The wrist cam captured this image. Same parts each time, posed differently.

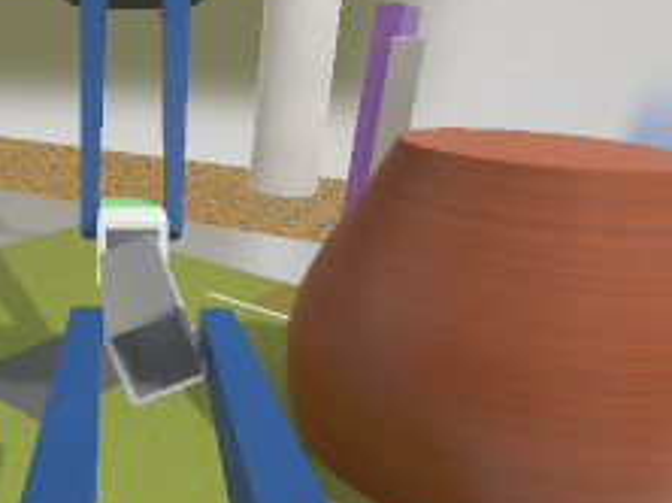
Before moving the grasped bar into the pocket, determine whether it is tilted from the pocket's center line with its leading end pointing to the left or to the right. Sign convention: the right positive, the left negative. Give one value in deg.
-2

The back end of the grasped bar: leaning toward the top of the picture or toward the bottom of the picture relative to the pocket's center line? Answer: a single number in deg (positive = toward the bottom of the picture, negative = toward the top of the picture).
0

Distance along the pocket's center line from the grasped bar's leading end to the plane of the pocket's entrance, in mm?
Hard to tell from nearly end-on: probably 32 to 55 mm. A side view would help.

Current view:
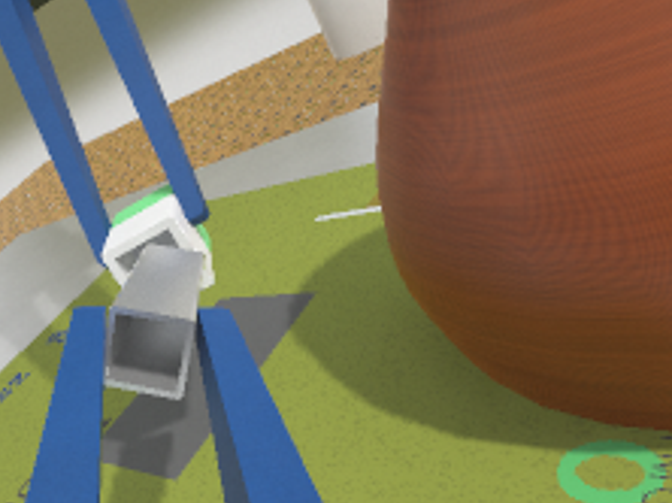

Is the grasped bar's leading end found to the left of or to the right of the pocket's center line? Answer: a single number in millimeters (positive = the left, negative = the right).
-3.8

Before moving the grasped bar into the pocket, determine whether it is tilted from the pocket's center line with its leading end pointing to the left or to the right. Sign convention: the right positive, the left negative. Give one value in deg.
4

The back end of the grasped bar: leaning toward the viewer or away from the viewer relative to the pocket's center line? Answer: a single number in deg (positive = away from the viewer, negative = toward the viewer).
-7

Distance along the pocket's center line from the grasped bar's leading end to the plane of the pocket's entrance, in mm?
11.8 mm

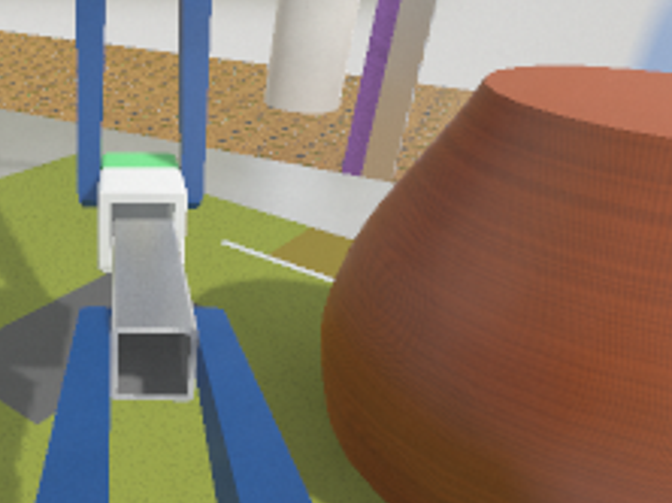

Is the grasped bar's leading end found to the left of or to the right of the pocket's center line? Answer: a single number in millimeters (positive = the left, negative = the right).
0.0

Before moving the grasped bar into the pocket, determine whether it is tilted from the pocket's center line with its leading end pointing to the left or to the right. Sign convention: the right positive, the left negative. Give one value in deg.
0

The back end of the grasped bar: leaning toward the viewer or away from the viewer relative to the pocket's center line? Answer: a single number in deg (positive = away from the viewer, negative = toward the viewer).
0

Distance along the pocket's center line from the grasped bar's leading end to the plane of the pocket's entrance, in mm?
10.3 mm

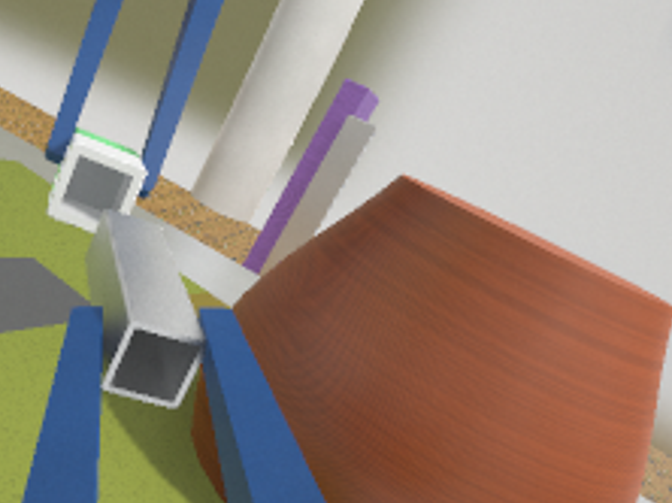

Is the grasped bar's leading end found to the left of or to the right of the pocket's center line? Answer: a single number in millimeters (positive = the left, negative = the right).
-6.1

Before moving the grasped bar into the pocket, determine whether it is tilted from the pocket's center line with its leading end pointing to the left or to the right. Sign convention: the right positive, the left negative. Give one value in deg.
-3

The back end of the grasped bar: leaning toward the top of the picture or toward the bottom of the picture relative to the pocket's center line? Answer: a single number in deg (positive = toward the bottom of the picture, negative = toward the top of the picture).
8

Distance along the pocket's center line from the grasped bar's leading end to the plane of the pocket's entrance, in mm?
Hard to tell from nearly end-on: probably 15 to 35 mm. A side view would help.

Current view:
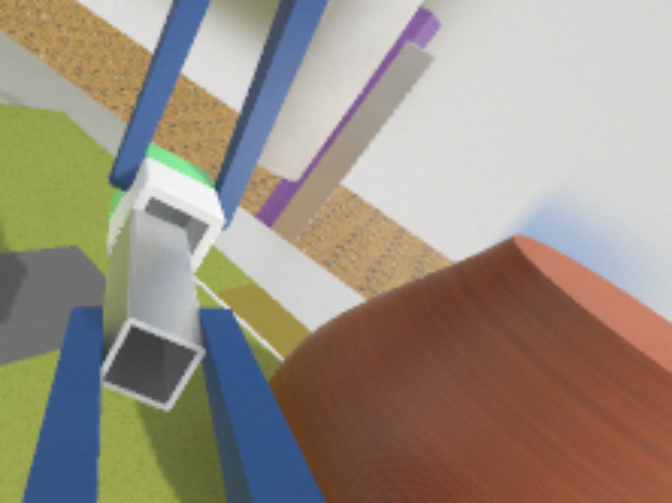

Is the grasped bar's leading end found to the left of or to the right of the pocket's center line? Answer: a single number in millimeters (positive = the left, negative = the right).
4.5

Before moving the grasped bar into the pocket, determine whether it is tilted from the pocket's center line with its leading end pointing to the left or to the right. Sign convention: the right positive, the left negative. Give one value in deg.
1

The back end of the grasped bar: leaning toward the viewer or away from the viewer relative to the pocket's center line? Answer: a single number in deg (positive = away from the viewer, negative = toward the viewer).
-1

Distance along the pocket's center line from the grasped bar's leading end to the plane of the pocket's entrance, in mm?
4.1 mm

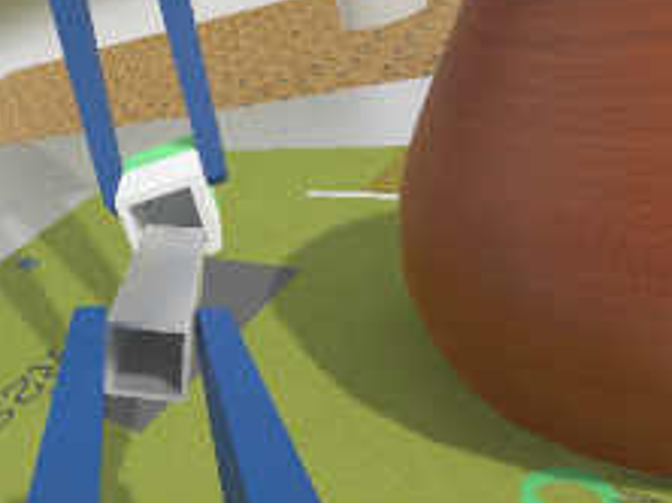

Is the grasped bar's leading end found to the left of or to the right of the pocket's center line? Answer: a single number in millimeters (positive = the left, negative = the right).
-1.6

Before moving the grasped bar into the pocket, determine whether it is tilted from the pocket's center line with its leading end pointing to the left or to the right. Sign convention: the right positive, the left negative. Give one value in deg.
4

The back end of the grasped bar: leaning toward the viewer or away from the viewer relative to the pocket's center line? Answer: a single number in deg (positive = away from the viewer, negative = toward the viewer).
-4

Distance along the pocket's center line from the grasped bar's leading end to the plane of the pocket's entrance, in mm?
11.1 mm
